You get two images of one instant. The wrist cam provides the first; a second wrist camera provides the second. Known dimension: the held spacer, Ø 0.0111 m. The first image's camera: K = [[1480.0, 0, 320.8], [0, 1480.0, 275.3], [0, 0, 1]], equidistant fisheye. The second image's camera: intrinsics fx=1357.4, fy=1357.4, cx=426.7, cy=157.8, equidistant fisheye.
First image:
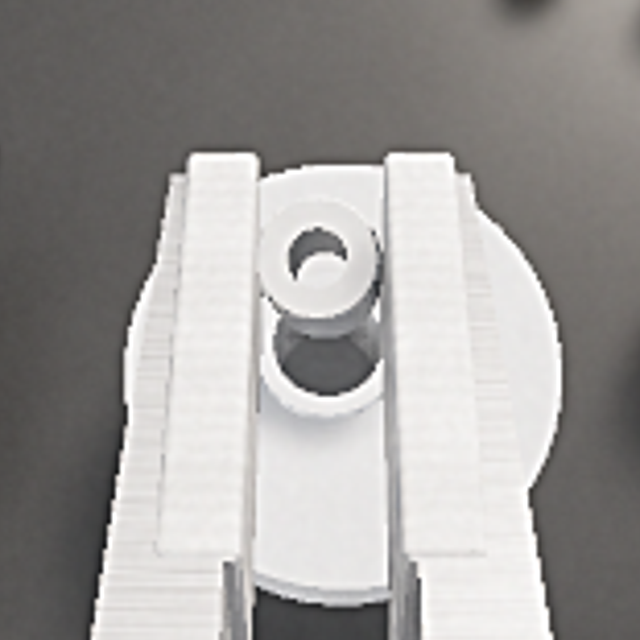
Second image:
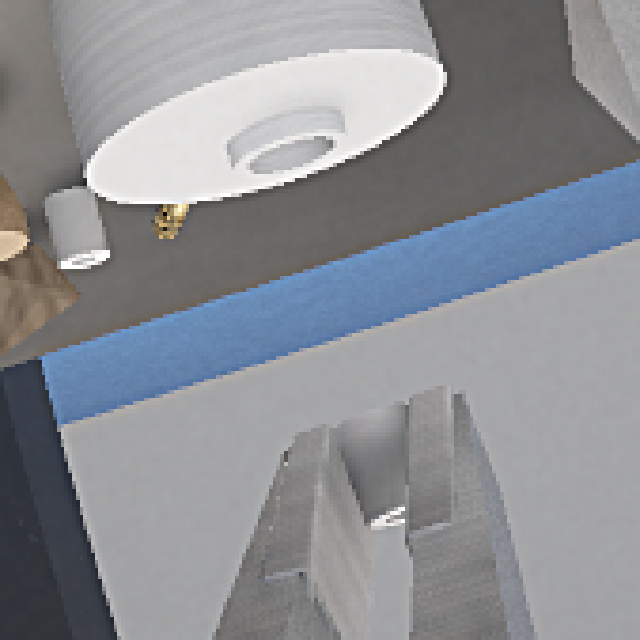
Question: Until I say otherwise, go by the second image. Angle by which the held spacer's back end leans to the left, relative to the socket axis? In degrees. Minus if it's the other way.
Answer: -1.2
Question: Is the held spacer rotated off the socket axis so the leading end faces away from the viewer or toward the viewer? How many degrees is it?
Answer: Away, 9.5°
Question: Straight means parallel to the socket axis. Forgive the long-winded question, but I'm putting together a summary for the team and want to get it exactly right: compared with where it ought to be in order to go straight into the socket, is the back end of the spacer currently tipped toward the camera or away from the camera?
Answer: Toward
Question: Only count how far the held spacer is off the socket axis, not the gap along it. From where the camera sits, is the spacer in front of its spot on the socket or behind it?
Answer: in front
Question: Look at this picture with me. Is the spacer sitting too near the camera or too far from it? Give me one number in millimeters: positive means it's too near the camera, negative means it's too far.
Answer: +5 mm
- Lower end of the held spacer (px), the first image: [324, 280]
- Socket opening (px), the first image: [327, 342]
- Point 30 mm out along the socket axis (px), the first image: [329, 270]
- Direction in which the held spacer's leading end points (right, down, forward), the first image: [0.05, 0.14, 0.99]
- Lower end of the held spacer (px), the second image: [371, 419]
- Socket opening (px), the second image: [291, 155]
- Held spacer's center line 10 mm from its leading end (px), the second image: [394, 486]
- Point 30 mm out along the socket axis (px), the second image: [350, 346]
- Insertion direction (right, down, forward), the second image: [-0.31, -0.92, 0.26]
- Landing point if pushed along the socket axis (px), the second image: [286, 147]
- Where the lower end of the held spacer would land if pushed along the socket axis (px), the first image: [324, 378]
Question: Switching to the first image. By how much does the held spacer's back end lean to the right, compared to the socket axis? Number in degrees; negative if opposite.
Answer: -2.8
